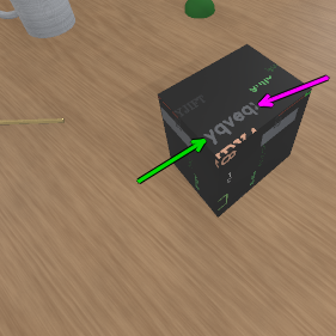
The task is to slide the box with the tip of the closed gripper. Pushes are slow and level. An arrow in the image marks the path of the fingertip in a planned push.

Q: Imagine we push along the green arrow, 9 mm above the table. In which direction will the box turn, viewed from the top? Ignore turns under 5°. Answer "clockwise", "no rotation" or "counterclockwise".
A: clockwise
